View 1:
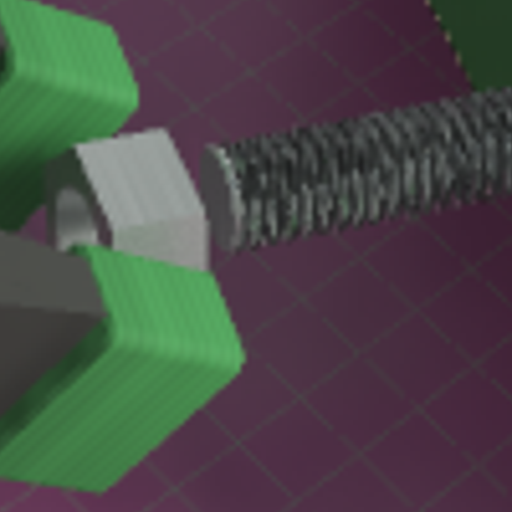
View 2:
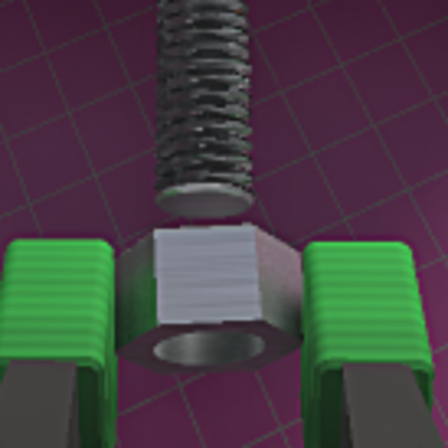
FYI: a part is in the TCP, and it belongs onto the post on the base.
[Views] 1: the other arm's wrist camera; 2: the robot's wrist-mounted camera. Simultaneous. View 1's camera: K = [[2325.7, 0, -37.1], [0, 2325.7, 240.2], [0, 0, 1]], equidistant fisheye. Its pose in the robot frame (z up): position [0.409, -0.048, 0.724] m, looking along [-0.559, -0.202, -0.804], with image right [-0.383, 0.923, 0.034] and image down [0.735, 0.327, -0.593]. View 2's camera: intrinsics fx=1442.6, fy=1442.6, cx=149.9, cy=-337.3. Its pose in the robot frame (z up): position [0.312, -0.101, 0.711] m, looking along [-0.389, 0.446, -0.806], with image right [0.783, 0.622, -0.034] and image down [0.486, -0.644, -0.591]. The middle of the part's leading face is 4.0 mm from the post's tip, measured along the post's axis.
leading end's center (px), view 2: [204, 255]
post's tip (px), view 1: [216, 199]
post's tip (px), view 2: [204, 205]
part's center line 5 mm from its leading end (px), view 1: [116, 238]
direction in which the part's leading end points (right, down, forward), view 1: [0.94, -0.18, 0.28]
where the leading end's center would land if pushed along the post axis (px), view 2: [204, 213]
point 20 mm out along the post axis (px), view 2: [205, 435]
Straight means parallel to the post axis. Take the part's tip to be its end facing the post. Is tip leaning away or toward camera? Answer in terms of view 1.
away
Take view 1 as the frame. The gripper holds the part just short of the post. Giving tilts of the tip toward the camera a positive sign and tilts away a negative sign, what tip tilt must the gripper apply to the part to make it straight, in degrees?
+6°
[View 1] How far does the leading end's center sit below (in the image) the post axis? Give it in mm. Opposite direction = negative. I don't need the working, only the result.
1.6
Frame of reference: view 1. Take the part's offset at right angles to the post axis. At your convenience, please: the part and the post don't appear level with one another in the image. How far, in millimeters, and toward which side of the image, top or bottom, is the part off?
Toward the bottom, 1.6 mm
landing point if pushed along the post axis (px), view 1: [212, 219]
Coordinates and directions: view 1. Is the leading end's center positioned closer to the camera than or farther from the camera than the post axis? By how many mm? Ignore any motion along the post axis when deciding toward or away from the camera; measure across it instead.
farther, 2.3 mm
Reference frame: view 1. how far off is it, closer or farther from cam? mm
farther, 2.3 mm
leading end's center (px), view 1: [169, 227]
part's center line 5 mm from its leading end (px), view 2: [207, 309]
